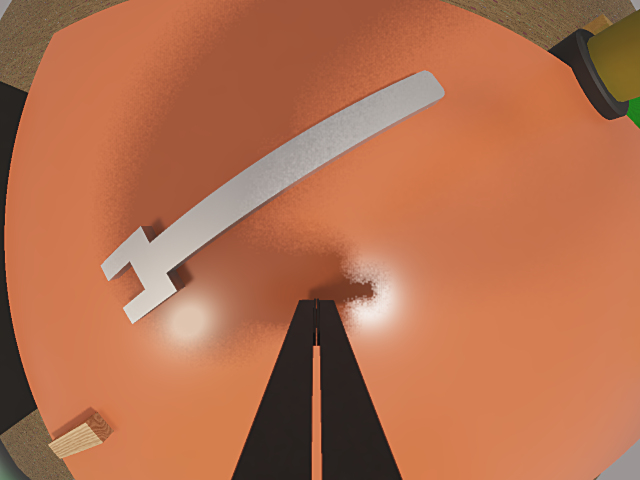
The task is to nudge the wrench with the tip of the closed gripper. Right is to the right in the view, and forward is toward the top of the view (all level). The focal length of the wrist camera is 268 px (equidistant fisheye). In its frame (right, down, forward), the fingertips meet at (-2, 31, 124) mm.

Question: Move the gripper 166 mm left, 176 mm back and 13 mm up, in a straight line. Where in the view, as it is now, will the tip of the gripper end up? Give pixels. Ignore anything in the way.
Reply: (126, 479)

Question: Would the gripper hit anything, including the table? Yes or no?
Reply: No
